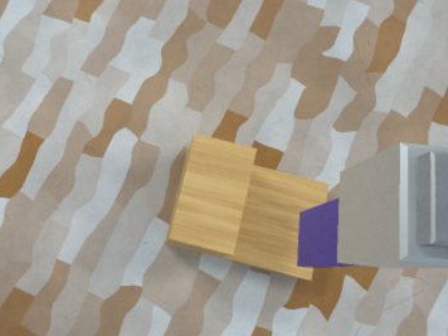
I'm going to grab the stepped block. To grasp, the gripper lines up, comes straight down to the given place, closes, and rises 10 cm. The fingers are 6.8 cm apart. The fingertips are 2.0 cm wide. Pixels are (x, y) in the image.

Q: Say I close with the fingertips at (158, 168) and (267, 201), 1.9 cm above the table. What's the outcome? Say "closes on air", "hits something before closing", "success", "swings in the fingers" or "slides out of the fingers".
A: success
